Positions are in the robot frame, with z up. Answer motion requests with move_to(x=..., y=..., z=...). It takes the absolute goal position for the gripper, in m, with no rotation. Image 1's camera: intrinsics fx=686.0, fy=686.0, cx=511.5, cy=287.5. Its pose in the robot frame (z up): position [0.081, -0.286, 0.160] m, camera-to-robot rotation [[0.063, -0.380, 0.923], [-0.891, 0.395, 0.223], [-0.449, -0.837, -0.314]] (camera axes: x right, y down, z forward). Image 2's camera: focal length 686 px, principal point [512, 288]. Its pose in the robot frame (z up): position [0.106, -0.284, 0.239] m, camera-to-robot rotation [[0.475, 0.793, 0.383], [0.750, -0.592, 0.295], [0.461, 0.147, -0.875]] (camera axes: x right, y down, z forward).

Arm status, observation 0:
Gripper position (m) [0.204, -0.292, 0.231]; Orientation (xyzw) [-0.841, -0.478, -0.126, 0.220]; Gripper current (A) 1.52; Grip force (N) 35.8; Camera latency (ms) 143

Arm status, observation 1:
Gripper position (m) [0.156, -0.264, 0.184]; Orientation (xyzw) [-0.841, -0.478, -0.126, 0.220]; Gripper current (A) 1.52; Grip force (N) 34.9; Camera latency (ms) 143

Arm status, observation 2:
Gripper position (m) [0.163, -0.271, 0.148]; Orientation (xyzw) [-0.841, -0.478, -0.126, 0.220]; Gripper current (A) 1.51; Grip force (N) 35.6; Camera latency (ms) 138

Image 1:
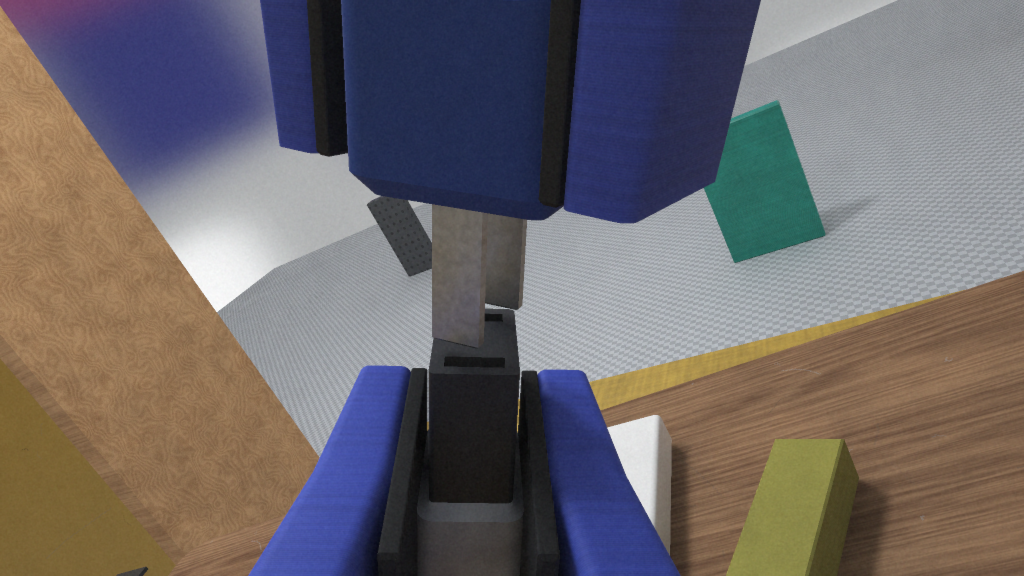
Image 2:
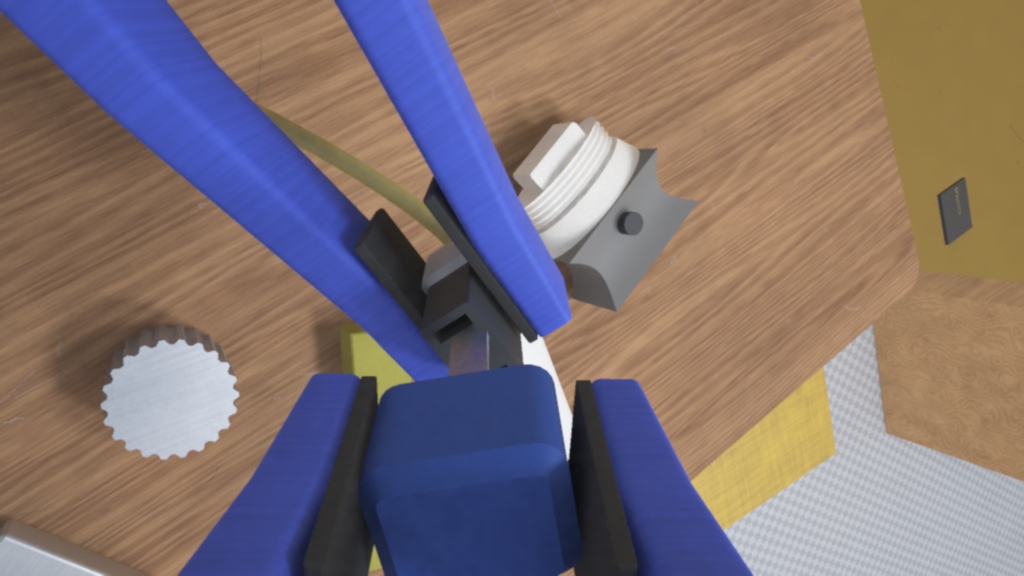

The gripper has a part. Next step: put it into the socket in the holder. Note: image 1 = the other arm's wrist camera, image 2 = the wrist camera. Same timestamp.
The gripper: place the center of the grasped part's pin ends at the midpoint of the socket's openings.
move_to(x=0.161, y=-0.270, z=0.147)

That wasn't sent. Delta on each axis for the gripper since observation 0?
[-0.041, 0.021, -0.083]

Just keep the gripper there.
move_to(x=0.163, y=-0.271, z=0.148)
